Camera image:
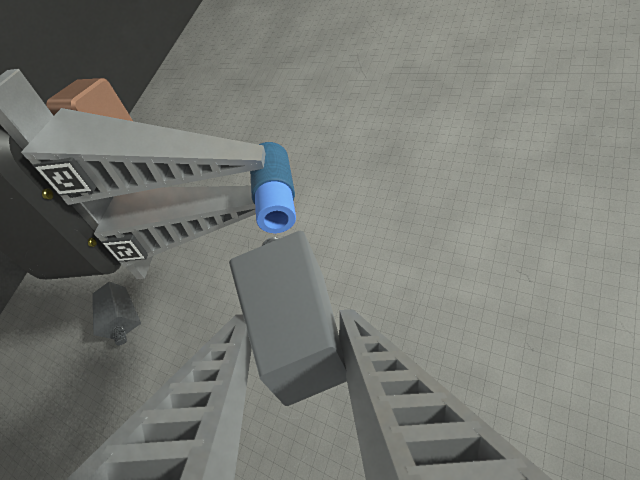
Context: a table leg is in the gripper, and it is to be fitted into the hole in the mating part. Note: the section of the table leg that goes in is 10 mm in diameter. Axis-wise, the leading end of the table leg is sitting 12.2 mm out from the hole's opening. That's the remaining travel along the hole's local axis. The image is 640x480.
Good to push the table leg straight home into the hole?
Not yet. Swing the table leg's tail end 6° left and 7° away from the camera, pivoting on its tip. Shift the table leg 2.7 mm right and 3.1 mm toward the camera. Then slide it straight in.
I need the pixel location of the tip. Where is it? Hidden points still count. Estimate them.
(272, 245)
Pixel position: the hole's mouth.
(276, 219)
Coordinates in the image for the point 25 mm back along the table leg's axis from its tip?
(284, 288)
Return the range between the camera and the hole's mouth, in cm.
15.4 cm
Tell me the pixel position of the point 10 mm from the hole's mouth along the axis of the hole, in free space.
(278, 236)
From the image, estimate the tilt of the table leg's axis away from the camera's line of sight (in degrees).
41
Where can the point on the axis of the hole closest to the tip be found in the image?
(278, 240)
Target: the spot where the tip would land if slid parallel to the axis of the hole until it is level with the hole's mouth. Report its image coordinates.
(270, 225)
